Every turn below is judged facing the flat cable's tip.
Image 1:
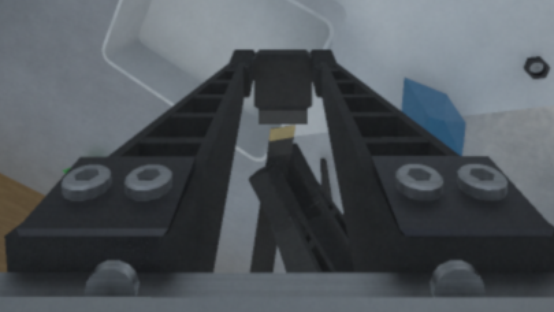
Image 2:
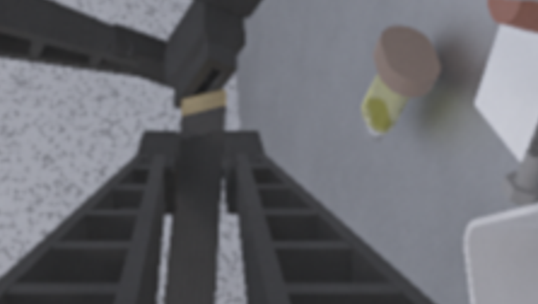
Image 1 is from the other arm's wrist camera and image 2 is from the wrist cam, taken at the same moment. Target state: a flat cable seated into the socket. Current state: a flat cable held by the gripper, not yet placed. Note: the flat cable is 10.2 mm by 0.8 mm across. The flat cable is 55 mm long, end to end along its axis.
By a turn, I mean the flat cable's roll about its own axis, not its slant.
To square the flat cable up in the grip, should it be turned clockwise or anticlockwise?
anticlockwise
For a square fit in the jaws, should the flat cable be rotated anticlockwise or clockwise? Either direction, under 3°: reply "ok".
anticlockwise
